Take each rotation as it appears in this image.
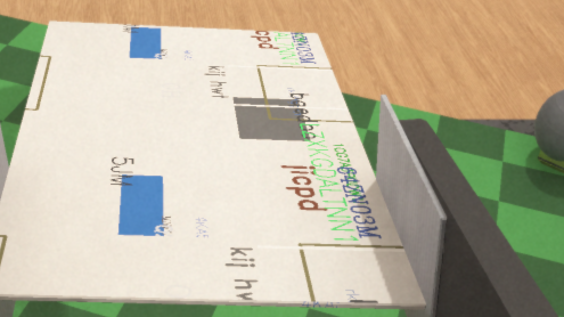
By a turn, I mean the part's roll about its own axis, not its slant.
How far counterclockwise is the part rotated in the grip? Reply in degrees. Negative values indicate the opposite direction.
-7
